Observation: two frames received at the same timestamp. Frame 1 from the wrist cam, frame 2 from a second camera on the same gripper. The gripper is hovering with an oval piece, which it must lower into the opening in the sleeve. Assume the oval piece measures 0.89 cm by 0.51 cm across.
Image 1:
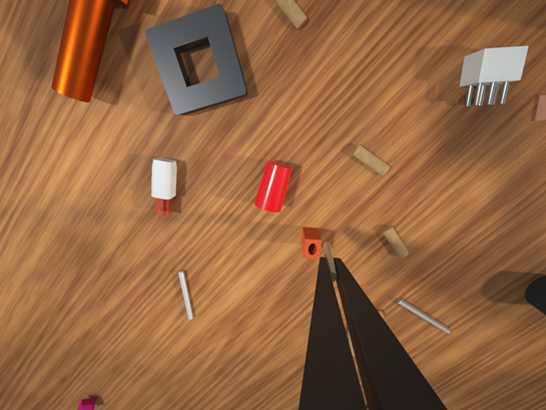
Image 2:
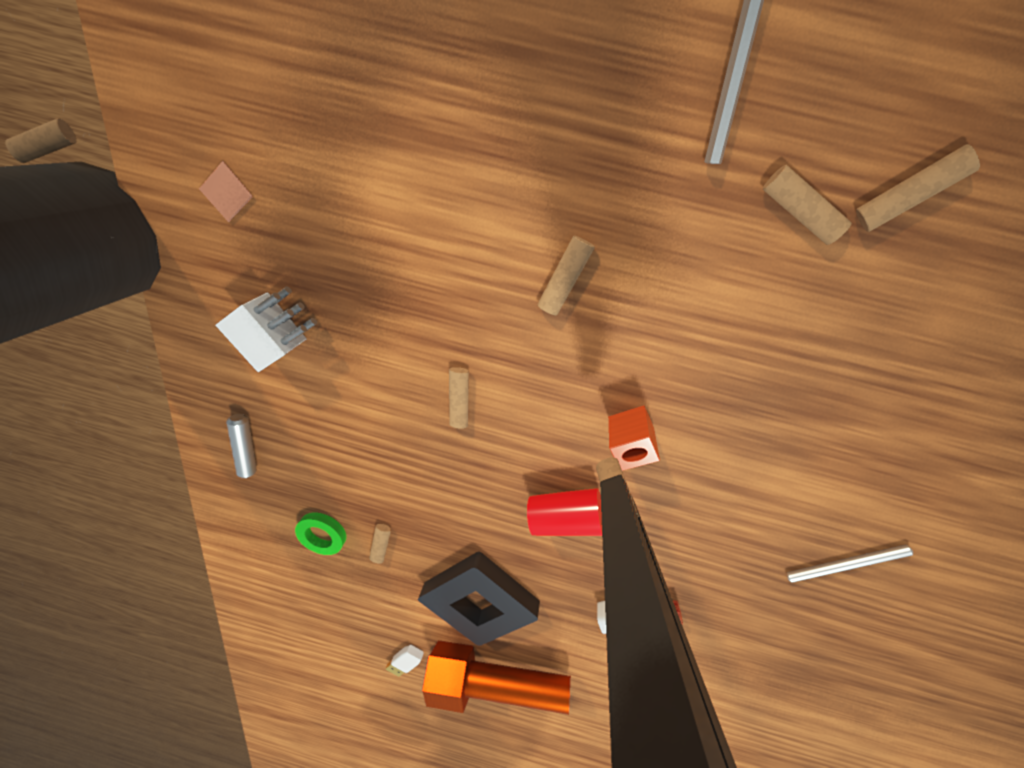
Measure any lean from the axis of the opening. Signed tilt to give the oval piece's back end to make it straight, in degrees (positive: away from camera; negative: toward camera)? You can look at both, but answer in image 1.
-9°
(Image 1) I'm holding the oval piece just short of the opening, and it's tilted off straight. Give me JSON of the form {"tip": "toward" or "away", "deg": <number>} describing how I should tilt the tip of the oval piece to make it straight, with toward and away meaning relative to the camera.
{"tip": "away", "deg": 9}
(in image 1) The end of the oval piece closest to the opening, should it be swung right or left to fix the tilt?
It should be swung left.
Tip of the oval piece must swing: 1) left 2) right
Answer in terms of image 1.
1
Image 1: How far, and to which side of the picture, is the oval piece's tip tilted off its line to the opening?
5° to the right
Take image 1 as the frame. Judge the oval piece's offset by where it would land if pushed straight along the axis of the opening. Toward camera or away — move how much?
5 mm away from the camera.
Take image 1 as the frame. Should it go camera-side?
No.
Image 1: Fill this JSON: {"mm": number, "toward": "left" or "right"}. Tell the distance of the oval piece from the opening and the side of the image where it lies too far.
{"mm": 10, "toward": "right"}
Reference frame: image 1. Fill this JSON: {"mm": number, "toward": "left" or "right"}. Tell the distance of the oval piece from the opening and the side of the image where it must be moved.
{"mm": 10, "toward": "left"}
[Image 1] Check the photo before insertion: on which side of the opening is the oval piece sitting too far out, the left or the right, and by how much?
The right, 10 mm
